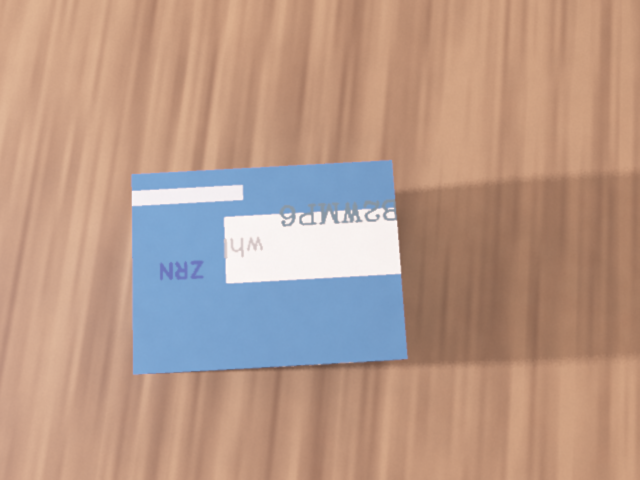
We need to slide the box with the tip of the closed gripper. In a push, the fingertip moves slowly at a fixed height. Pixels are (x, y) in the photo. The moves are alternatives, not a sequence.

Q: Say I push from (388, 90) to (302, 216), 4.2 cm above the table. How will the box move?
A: It slides, and turns clockwise by about 5° (seen from above).

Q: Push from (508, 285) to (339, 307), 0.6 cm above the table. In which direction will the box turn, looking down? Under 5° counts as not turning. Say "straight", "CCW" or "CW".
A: CW

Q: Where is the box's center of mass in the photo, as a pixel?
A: (272, 276)

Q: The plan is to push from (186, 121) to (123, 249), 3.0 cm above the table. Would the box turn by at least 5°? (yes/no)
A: yes

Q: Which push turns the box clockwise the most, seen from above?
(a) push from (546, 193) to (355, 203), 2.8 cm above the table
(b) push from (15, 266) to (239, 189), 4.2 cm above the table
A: (b)

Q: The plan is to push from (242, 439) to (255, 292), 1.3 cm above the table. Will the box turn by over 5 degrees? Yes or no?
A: Yes

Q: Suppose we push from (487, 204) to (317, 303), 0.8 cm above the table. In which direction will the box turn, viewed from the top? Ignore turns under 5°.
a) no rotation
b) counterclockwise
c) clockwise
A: c
